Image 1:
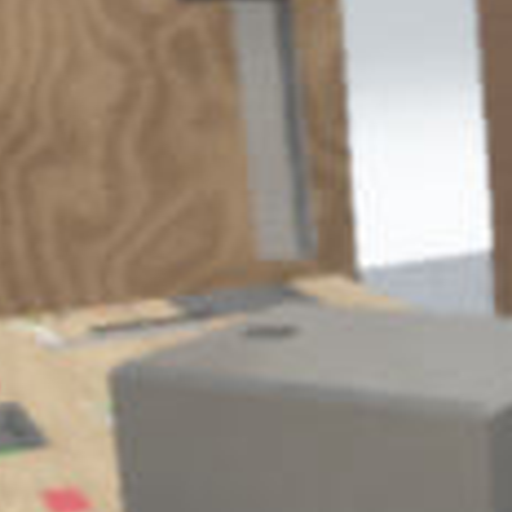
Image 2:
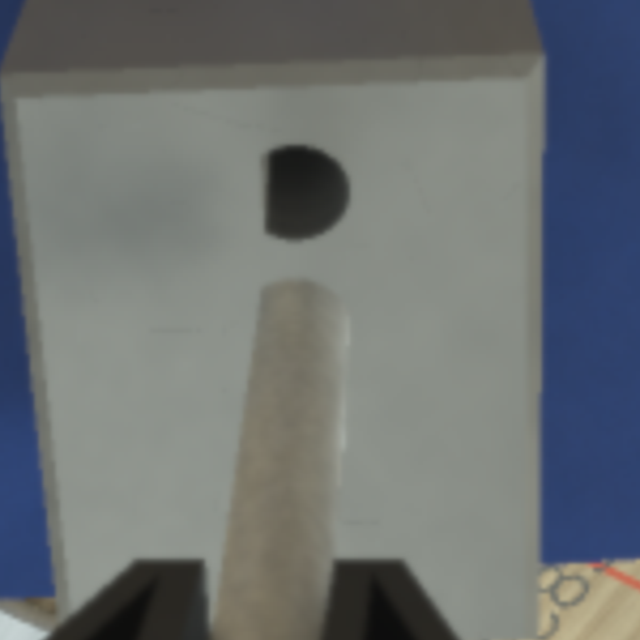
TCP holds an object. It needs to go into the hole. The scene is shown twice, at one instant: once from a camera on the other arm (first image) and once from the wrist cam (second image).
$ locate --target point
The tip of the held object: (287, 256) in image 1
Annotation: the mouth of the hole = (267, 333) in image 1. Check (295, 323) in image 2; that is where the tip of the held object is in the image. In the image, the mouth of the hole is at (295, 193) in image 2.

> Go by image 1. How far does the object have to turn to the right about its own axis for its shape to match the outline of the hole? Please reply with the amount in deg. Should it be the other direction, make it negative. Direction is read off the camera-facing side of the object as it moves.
-0.1

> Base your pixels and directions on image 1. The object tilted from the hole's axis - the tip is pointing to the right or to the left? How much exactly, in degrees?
right, 1.6°

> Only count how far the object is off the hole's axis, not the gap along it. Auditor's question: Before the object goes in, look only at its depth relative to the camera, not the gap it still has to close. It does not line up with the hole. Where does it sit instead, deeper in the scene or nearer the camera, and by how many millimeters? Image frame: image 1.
Nearer the camera, 2.4 mm

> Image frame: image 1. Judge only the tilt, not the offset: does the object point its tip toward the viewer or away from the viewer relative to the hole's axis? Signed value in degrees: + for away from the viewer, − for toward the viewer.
2.1

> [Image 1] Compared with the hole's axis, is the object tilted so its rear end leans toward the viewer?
yes

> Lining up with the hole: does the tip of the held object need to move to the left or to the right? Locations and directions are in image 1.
left

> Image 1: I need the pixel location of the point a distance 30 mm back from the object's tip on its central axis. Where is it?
(262, 7)

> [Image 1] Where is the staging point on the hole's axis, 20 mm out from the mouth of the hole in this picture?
(254, 171)

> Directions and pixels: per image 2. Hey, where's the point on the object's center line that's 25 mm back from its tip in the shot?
(265, 593)

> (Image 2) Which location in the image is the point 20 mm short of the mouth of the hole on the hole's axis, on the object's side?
(290, 362)

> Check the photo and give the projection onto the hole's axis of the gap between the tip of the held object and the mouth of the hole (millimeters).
9.8 mm

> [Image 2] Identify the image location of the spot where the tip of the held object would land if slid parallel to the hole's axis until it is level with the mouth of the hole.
(297, 243)

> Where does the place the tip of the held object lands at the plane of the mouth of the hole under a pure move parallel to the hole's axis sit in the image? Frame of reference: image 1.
(293, 335)
